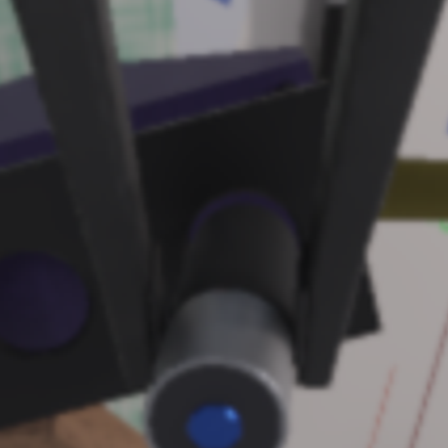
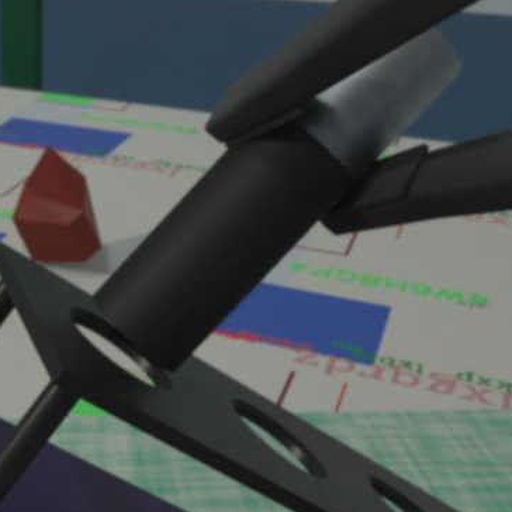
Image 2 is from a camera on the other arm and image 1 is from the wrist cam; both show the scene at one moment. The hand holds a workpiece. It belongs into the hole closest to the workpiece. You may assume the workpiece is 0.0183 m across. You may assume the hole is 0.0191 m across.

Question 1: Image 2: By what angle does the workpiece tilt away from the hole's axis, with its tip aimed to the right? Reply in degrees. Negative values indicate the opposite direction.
-5

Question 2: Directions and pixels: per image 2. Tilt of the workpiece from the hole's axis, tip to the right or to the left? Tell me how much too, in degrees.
5° left

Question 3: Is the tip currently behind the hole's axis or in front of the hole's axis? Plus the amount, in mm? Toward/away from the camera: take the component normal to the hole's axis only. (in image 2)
0.1 mm behind

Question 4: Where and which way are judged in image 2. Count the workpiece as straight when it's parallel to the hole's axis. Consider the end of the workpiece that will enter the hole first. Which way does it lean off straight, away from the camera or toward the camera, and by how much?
Toward the camera, 5°
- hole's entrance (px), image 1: (244, 249)
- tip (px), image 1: (243, 253)
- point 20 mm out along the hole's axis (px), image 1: (252, 284)
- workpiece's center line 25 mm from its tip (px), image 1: (234, 307)
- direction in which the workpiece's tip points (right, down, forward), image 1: [0.07, -0.46, 0.89]
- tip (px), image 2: (132, 334)
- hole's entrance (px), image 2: (120, 347)
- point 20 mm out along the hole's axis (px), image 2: (194, 251)
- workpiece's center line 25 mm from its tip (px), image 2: (237, 222)
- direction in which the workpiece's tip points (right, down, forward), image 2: [-0.66, 0.74, 0.14]
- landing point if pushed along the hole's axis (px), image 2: (121, 347)
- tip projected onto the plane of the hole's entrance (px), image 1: (242, 249)
